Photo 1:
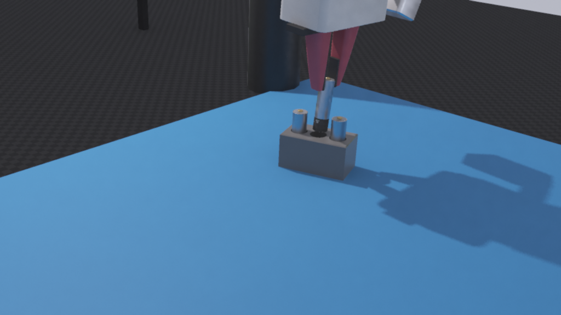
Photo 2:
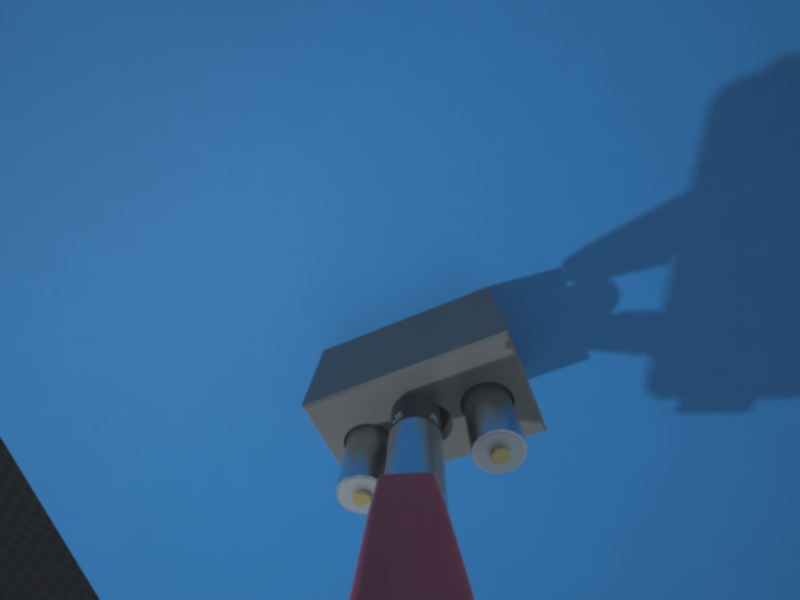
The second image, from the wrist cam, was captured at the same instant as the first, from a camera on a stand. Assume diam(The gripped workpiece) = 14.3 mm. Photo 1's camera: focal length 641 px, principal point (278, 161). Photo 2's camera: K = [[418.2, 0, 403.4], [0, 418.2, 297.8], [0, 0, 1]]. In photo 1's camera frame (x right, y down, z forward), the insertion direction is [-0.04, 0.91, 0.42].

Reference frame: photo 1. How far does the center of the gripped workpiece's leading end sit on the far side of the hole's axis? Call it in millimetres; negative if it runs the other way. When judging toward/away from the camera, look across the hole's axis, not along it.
6
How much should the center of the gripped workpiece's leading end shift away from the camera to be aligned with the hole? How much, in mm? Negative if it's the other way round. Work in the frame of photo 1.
-6
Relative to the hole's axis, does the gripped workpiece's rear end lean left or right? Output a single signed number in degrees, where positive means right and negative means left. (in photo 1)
4
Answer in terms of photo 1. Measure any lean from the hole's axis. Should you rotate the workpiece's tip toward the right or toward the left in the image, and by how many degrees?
Toward the right, 4°
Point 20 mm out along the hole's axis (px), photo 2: (428, 476)
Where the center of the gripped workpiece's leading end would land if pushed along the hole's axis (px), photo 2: (415, 409)
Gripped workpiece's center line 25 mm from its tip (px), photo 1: (323, 104)
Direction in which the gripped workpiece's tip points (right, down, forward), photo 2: [0.03, -0.29, 0.96]
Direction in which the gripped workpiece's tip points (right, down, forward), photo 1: [-0.12, 0.93, 0.34]
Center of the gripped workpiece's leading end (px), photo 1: (319, 130)
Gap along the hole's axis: 2 mm
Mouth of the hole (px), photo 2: (426, 424)
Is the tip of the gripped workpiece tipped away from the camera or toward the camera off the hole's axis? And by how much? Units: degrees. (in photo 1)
5° toward
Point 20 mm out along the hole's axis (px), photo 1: (319, 114)
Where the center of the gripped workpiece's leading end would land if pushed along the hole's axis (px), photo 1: (319, 131)
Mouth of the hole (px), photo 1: (318, 134)
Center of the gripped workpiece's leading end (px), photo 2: (415, 413)
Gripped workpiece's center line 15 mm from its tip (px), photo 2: (415, 445)
